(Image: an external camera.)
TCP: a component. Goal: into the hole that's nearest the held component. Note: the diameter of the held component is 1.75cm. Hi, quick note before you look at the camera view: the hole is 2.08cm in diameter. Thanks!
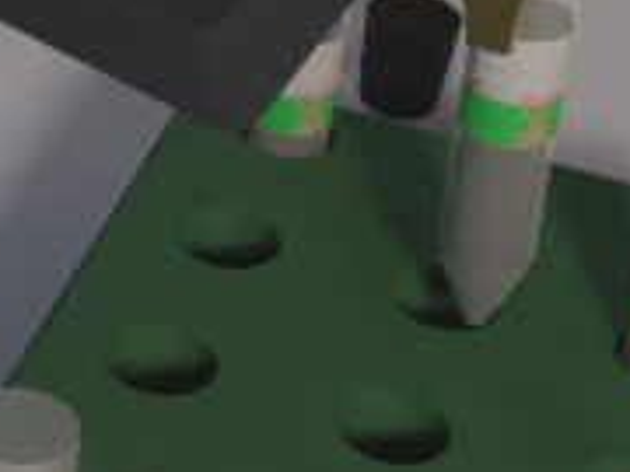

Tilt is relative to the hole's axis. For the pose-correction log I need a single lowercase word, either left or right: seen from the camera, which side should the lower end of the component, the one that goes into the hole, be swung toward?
left
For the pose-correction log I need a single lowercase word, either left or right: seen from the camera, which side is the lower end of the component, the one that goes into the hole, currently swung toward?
right
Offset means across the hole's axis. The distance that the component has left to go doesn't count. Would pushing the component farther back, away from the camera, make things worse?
No
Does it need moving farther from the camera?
Yes.
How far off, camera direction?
7.0 mm too close to the camera.
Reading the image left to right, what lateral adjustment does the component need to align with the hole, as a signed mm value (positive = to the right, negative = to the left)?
-6.1 mm
